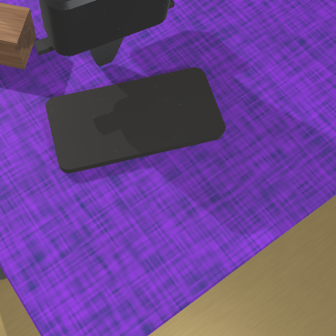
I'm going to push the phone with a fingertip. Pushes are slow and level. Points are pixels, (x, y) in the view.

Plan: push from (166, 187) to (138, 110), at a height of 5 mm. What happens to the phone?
It slides, and turns counterclockwise by about 15° (seen from above).
